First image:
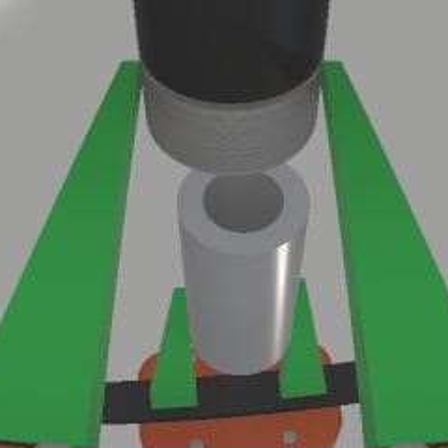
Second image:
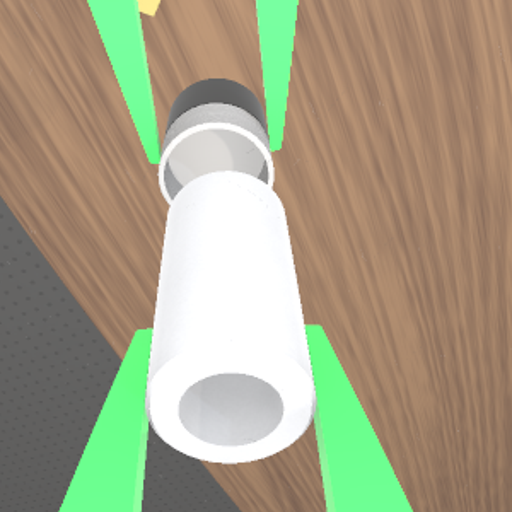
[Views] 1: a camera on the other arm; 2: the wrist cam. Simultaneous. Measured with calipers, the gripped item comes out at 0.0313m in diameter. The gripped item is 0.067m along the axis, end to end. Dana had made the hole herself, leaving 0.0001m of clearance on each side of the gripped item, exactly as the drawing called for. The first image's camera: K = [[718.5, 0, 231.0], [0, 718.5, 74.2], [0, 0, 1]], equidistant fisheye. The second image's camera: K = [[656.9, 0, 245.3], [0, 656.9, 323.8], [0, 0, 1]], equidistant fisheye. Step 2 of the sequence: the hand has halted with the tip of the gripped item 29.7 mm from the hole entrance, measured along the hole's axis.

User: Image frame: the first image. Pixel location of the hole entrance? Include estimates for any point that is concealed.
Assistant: (231, 111)

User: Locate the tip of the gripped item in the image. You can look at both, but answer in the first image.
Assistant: (243, 199)

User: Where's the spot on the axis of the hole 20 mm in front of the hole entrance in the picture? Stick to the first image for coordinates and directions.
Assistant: (231, 173)

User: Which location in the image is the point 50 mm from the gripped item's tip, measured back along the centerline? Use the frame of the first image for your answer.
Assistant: (241, 304)

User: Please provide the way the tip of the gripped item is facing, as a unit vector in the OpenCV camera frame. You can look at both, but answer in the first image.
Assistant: [0.00, -0.74, -0.67]

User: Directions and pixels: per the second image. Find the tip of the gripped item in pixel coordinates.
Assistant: (226, 224)

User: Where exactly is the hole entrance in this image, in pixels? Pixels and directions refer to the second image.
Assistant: (216, 177)

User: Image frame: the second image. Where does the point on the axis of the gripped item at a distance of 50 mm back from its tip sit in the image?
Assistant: (229, 349)

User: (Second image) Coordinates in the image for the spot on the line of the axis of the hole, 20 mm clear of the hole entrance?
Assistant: (215, 208)

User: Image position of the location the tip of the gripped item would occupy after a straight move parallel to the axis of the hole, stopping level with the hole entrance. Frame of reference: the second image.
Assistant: (225, 176)

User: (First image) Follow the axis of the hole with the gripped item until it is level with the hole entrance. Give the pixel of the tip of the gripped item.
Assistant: (245, 111)

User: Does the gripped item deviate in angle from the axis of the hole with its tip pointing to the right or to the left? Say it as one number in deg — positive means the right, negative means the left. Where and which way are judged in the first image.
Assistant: 0
